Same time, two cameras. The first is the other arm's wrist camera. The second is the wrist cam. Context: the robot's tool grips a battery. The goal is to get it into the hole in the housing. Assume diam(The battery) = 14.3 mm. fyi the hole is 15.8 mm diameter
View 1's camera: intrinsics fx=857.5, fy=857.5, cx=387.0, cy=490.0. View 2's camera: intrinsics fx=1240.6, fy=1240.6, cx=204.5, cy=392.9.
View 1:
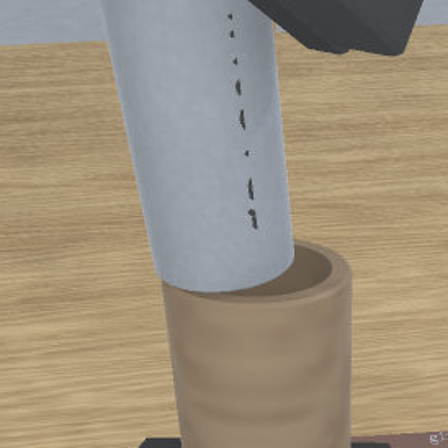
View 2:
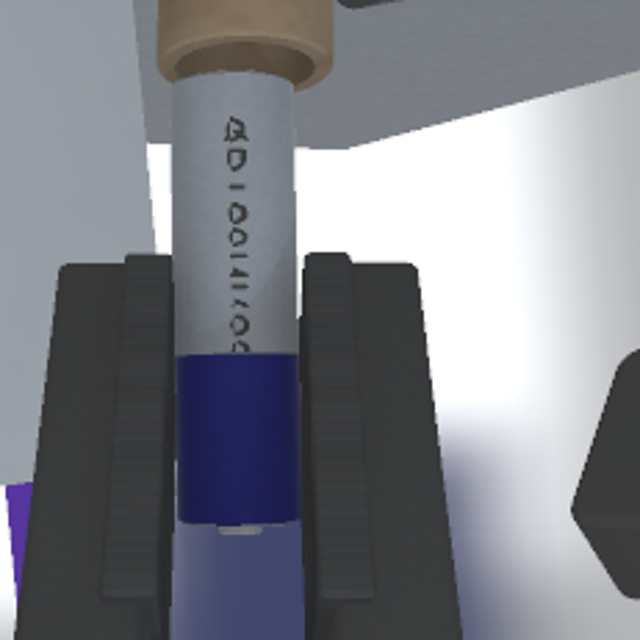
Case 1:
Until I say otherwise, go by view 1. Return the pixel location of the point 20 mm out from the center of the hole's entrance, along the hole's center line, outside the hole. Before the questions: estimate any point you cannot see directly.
(245, 56)

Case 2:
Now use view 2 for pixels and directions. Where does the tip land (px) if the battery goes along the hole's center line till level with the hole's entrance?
(230, 78)

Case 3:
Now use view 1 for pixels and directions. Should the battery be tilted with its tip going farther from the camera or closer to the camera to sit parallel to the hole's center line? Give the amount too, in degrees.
Closer, 4.7°

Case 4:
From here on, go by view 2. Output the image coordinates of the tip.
(230, 85)

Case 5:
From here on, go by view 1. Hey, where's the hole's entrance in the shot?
(257, 267)

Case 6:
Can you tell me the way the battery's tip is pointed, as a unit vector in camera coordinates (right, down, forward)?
[0.02, 0.76, 0.65]

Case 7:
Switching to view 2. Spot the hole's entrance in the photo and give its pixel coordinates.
(245, 69)

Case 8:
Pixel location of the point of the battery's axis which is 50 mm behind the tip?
(240, 521)

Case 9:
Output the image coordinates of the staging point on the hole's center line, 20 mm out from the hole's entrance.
(245, 243)

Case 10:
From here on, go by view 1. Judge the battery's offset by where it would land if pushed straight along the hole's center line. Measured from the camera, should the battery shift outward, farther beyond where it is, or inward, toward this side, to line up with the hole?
Outward

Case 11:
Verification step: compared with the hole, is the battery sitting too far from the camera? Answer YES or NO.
NO

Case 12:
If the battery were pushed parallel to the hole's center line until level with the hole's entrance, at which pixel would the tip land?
(226, 270)

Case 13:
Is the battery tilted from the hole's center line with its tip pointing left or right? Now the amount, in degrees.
Right, 3.7°

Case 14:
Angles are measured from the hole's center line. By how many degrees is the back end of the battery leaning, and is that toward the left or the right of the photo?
3.7°, toward the left.

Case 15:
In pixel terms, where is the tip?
(225, 262)

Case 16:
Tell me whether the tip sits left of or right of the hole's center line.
Left

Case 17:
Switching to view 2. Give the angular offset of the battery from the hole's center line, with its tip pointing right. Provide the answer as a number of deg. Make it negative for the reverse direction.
-1.3

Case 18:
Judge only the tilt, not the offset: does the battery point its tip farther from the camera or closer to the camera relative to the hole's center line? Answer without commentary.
Closer

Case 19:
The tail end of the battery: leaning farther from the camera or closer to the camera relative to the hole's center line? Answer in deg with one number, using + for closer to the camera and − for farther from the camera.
-5.9
